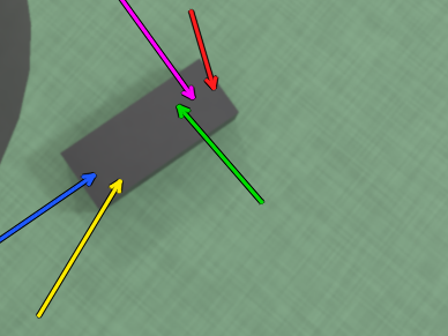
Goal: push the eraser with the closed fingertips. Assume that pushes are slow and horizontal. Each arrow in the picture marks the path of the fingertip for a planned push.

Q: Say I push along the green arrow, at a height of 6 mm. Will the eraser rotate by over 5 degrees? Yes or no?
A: Yes
